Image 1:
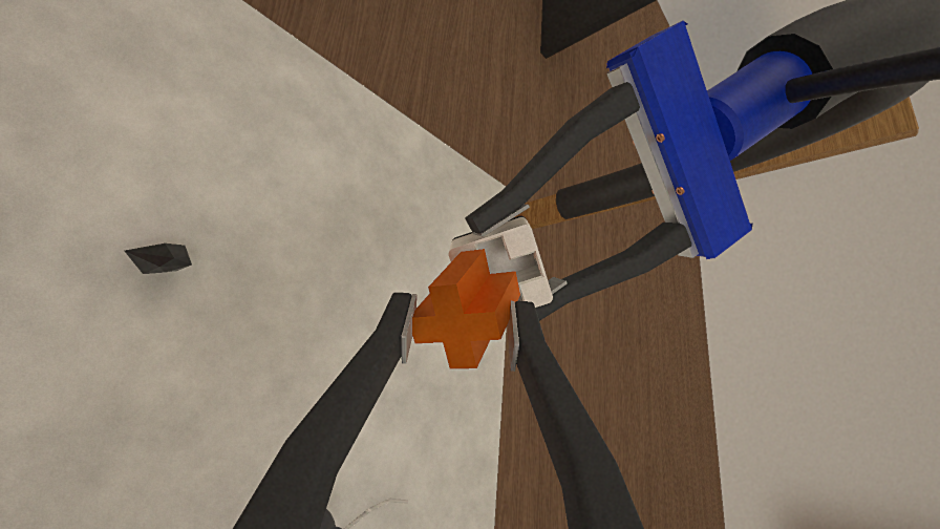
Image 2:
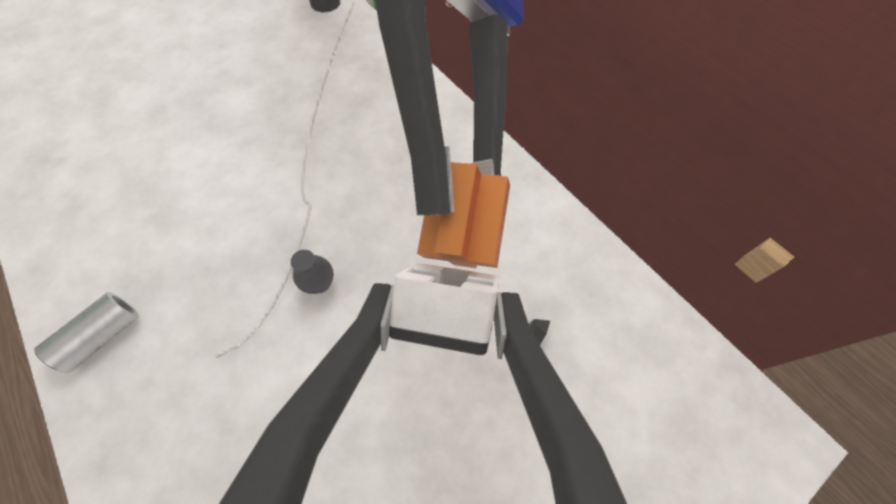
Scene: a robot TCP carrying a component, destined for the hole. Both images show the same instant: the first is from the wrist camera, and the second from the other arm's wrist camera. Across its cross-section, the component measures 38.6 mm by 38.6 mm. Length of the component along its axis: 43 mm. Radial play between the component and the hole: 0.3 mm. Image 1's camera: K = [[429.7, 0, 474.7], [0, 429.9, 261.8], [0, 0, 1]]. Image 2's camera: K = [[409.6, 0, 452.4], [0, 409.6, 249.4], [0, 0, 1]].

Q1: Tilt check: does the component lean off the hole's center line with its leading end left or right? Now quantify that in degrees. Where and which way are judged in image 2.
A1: left, 2°

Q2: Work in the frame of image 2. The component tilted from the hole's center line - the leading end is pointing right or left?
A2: left

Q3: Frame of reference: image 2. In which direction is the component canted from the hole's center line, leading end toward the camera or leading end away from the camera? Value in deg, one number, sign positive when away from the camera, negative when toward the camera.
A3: -16

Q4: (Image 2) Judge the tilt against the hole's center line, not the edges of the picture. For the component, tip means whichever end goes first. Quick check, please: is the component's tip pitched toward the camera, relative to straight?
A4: Yes

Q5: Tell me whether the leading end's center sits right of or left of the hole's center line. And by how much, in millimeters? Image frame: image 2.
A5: right, 2 mm

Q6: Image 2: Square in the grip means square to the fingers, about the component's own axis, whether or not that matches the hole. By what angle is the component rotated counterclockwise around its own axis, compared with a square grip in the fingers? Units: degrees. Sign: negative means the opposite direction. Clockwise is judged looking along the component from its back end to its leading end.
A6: 17

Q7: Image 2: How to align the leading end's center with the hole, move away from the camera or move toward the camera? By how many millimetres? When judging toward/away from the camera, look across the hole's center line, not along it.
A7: toward, 11 mm

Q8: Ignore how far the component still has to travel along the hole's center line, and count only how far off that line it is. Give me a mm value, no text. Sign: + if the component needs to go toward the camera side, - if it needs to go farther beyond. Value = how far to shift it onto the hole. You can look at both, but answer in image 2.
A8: 11

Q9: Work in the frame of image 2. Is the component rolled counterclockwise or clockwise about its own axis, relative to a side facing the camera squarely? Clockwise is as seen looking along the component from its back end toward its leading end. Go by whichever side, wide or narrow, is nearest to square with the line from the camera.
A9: clockwise

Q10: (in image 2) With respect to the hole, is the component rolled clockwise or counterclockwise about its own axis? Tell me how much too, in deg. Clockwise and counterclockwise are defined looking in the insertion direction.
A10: clockwise, 7°

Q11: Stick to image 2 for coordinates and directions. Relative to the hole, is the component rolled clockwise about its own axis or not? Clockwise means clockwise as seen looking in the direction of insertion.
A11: yes
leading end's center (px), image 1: (480, 286)
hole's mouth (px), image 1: (501, 276)
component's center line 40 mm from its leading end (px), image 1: (455, 324)
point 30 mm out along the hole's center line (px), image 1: (504, 297)
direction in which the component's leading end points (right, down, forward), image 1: [0.27, -0.35, 0.90]
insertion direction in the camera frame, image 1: [0.01, -0.27, 0.96]
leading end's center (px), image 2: (457, 261)
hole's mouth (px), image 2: (451, 276)
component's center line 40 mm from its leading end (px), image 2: (470, 183)
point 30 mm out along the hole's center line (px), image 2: (460, 212)
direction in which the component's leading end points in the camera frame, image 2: [-0.17, 0.97, -0.15]
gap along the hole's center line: 6 mm
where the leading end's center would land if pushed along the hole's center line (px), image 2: (455, 272)
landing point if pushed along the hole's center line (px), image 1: (480, 282)

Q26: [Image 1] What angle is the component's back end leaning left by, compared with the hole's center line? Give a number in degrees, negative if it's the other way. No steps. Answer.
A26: 16
